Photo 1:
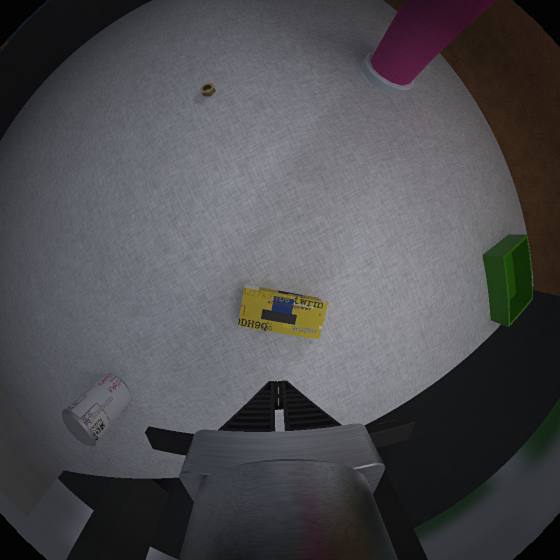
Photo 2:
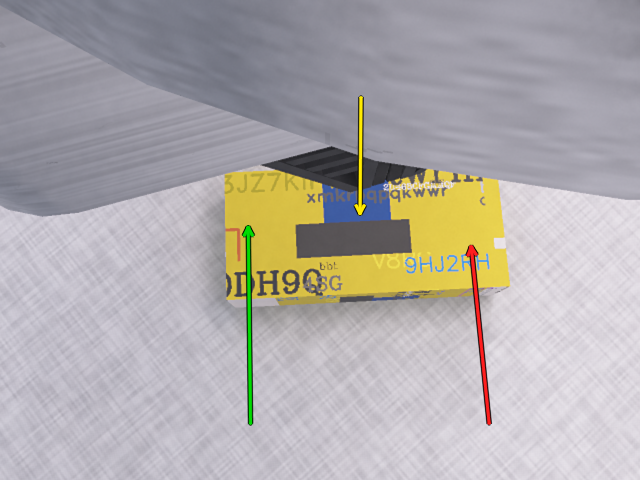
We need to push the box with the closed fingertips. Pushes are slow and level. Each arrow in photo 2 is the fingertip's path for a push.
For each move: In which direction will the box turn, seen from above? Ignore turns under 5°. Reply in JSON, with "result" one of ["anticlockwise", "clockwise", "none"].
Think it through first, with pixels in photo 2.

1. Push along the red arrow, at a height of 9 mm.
Center of mass: [362, 235]
Path: [489, 423] to [471, 246]
Looking along the push, its line passes 40 mm right of the center of mass.
Pushing on the right turns it counterclockwise.
Answer: {"result": "anticlockwise"}
